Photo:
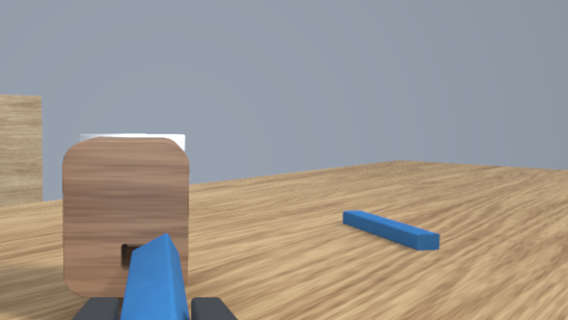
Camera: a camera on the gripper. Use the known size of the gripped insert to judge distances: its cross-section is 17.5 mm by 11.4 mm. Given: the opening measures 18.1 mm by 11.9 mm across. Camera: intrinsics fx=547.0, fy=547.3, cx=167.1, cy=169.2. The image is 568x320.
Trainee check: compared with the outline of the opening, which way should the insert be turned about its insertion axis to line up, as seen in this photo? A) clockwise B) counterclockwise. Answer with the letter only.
A

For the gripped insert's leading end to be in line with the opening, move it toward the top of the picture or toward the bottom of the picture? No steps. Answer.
Down

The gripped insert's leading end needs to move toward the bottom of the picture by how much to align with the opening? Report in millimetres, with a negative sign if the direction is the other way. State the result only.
+2.1

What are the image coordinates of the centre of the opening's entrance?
(142, 257)

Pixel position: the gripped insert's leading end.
(155, 253)

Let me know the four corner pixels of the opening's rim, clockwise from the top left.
(120, 243), (163, 243), (163, 270), (120, 270)

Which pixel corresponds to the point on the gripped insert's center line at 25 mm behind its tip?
(155, 270)

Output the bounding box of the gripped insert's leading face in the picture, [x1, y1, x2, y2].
[130, 232, 180, 275]

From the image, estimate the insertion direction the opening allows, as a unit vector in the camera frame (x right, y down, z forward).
[-0.02, -0.09, 1.00]

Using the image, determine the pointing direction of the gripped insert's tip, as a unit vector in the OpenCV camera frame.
[-0.02, -0.09, 1.00]

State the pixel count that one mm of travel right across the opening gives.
2.4

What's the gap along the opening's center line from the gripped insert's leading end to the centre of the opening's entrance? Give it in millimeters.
Hard to tell from nearly end-on: roughly 0 to 17 mm. A side view would settle it.

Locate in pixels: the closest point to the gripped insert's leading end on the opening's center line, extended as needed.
(142, 258)

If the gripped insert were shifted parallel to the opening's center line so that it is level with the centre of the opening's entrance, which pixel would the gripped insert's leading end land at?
(155, 252)
